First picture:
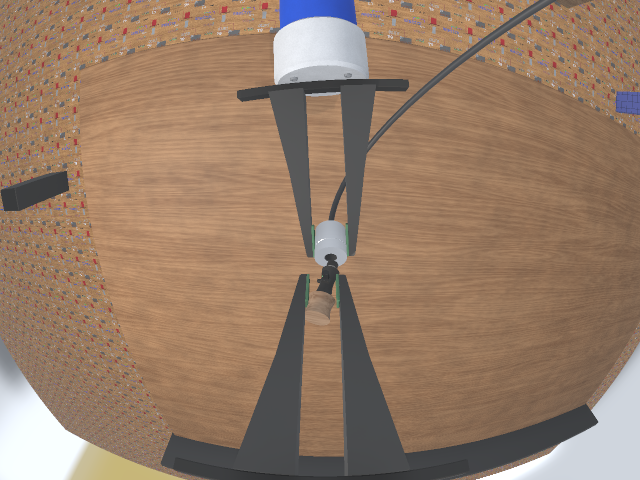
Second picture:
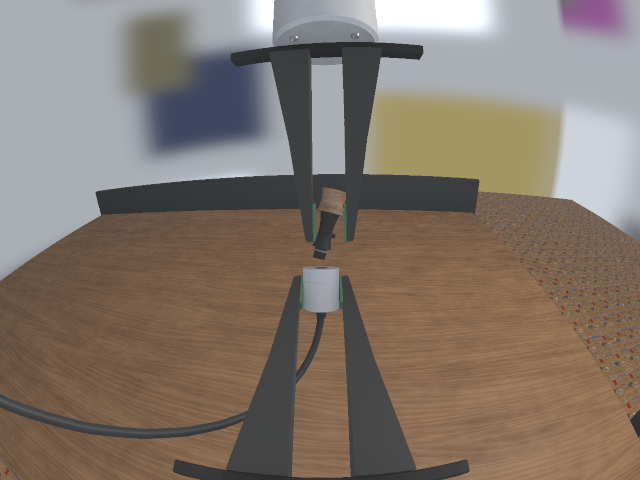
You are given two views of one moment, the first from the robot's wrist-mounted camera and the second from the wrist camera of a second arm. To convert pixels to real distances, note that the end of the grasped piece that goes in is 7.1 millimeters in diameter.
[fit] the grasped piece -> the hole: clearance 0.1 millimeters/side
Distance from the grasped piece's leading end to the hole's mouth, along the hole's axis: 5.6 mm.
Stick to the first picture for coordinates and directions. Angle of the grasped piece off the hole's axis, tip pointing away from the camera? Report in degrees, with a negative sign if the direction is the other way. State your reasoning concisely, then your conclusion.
Tip at (332, 263)
30 mm back along its center line: (320, 303)
If it were straight, that would be at (333, 305)
The difference has a component of 0.8 px closer to the camera
At about 0.87 px/mm, that's 0.8 / 0.87 = 0.9 mm
Its back end leans asin(0.9 / 30) = 2° that way, so its tip points farther from the camera
Final answer: 2
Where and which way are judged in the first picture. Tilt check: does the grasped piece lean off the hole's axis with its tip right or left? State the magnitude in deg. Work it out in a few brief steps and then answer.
Tip at (332, 263)
30 mm back along its center line: (320, 303)
If it were straight, that would be at (333, 305)
The difference has a component of 12.9 px left
At about 1.78 px/mm, that's 12.9 / 1.78 = 7.2 mm
Its back end leans asin(7.2 / 30) = 14° that way, so its tip points right
Final answer: 14° right
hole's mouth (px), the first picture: (330, 257)
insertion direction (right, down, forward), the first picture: [0.01, -0.74, 0.67]
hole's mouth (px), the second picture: (321, 267)
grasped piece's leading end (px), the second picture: (318, 258)
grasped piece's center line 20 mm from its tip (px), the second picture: (327, 224)
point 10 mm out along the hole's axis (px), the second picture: (321, 250)
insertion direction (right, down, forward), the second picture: [0.00, 1.00, 0.00]
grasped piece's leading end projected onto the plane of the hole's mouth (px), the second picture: (318, 267)
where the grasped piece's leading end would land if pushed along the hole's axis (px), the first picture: (332, 256)
